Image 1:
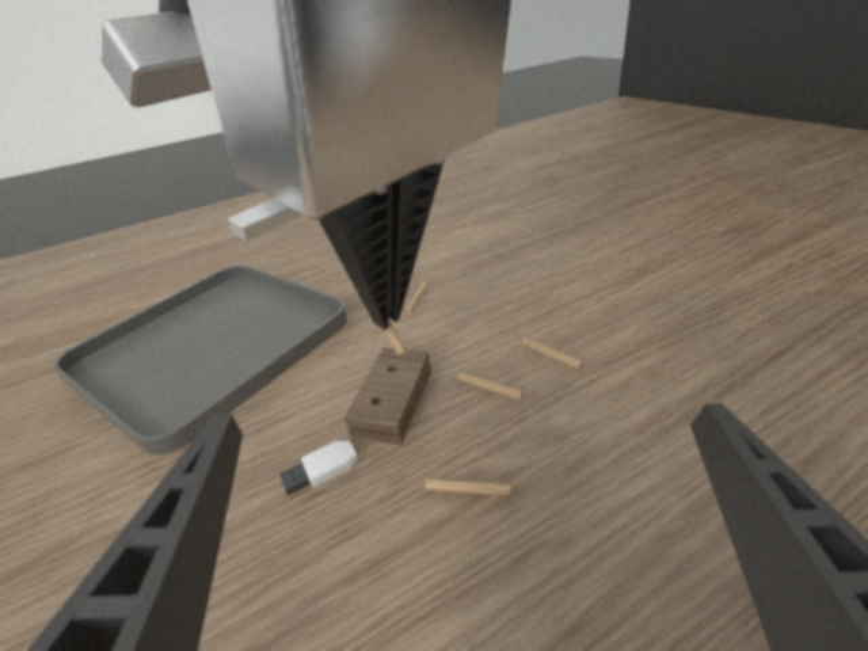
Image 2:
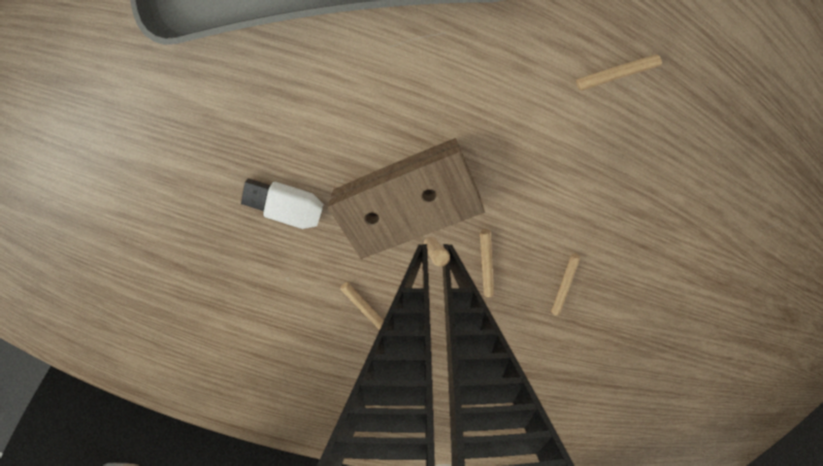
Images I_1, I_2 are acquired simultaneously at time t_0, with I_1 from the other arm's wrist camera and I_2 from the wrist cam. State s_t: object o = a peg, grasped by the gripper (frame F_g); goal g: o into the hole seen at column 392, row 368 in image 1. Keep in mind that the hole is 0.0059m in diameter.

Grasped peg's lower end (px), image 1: [402, 352]
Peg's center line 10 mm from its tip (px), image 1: [393, 336]
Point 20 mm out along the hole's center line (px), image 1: [386, 341]
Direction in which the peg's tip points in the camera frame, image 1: [0.45, 0.87, 0.22]
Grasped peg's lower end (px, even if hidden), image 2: [430, 243]
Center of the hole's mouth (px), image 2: [429, 196]
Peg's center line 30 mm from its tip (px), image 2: [437, 253]
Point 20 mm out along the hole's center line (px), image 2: [431, 223]
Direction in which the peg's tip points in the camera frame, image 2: [-0.03, -0.08, 1.00]
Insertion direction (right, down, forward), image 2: [-0.01, -0.56, 0.83]
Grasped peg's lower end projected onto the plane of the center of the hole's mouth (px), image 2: [428, 219]
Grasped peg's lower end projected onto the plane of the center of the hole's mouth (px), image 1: [406, 375]
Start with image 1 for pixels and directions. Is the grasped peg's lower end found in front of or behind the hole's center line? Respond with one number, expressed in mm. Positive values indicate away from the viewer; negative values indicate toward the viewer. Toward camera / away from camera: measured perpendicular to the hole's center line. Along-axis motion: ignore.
-8.6
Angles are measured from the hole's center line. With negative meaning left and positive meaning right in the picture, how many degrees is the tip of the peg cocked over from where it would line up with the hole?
17°
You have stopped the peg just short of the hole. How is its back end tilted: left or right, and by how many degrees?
Left, 17°
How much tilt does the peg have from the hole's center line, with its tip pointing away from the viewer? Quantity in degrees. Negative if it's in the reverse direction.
-24
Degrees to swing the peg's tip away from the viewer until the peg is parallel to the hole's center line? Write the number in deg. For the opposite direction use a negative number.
+24
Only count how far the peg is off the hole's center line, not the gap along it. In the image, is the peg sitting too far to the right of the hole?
Yes
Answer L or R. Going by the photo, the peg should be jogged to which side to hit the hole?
L
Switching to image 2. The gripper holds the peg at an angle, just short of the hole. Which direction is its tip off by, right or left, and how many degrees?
Left, 4 degrees
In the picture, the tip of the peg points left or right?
left
